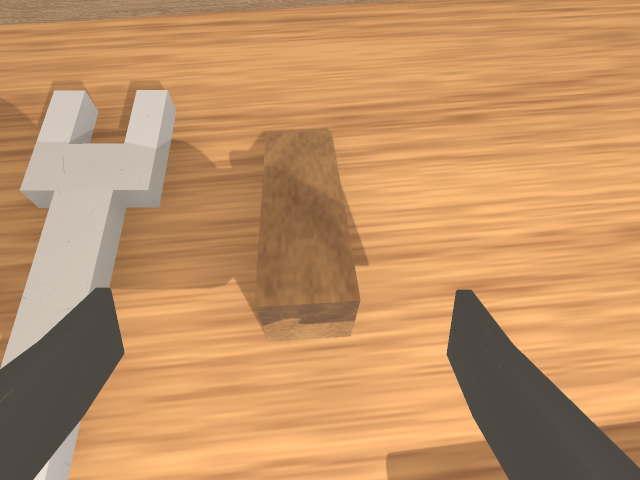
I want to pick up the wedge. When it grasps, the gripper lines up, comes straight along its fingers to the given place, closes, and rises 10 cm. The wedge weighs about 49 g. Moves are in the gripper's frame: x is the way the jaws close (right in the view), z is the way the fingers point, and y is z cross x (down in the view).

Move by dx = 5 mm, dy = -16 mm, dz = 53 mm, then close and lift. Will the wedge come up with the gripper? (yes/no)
yes

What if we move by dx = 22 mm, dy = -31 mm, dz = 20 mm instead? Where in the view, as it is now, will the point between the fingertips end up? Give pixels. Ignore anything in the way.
[357, 200]

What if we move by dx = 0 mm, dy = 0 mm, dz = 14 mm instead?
[288, 297]
